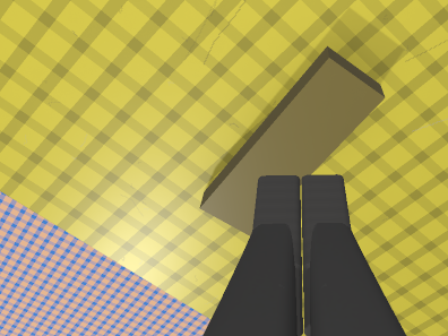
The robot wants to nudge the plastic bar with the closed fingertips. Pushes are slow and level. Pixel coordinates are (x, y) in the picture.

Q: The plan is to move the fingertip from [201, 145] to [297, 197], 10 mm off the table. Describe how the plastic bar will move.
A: It slides, and turns counterclockwise by about 45° (seen from above).
